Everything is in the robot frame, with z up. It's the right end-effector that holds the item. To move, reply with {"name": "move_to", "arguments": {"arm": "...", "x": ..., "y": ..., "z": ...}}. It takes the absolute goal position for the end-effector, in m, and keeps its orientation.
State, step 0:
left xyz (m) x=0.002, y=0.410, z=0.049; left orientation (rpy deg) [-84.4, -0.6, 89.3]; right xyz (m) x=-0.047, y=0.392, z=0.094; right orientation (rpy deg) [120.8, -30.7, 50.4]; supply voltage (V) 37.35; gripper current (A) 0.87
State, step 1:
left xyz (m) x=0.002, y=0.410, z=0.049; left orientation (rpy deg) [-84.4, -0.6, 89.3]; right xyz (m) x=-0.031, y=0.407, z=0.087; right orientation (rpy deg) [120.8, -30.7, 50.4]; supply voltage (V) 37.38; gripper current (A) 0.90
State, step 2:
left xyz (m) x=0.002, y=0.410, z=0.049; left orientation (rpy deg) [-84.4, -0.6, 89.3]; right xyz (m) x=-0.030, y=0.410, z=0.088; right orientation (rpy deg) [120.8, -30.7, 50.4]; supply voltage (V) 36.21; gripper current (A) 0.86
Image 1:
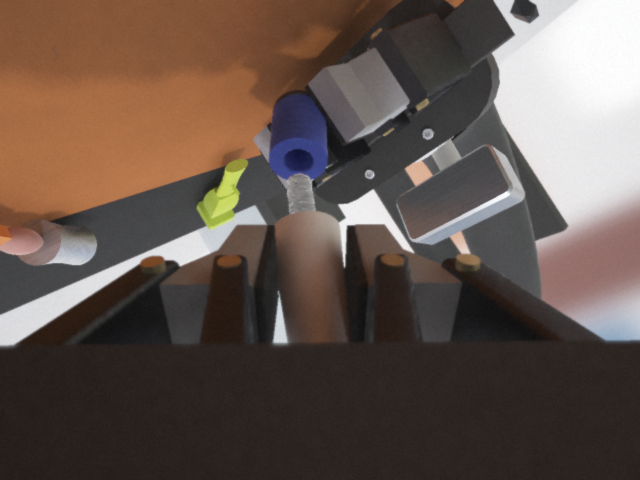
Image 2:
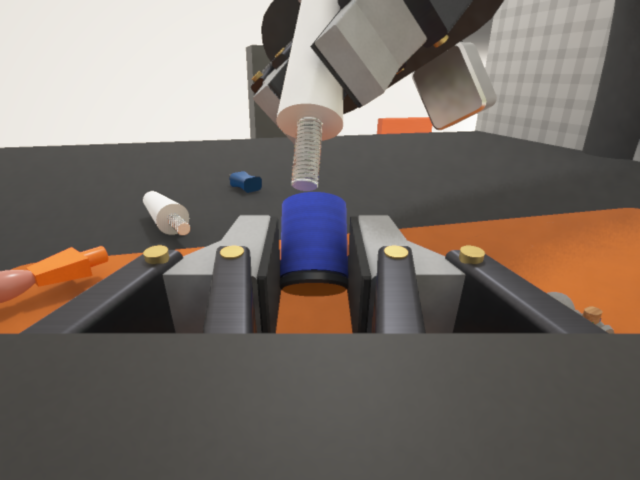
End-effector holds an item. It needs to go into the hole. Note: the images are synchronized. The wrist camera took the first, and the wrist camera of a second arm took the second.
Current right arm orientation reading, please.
[120.8, -30.7, 50.4]
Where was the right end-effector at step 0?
x=-0.047, y=0.392, z=0.094
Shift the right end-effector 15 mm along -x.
{"name": "move_to", "arguments": {"arm": "right", "x": -0.045, "y": 0.410, "z": 0.088}}
